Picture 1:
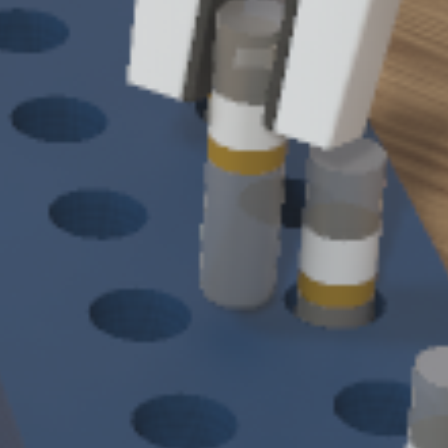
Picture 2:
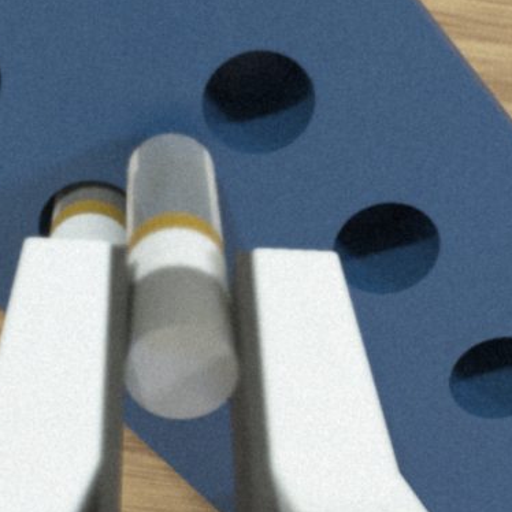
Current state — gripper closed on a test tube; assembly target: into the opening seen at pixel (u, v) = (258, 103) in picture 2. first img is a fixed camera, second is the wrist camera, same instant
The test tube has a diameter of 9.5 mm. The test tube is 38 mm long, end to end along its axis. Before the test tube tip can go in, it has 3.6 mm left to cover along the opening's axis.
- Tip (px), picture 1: x=236, y=290
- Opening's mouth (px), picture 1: x=139, y=314
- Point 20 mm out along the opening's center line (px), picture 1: x=149, y=173
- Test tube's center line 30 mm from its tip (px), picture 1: x=252, y=76
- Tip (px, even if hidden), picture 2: x=170, y=168
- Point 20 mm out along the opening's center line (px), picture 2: x=276, y=185
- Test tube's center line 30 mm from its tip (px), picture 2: x=178, y=317
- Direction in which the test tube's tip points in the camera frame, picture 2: [0.01, -0.45, 0.89]
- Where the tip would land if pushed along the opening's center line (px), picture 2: x=169, y=154
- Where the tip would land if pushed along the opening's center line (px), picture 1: x=234, y=314
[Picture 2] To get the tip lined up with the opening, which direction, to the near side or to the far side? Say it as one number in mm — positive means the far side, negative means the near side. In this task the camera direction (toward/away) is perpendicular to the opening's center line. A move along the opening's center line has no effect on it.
-4.9
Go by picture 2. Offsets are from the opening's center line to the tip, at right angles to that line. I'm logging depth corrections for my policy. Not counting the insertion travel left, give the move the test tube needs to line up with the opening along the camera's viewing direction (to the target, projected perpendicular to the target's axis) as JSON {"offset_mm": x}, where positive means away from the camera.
{"offset_mm": -4.9}
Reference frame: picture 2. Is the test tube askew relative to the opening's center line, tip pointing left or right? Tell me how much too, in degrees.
0°
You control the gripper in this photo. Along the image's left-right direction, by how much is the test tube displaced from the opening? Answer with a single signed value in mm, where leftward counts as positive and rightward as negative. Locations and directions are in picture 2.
+10.7 mm
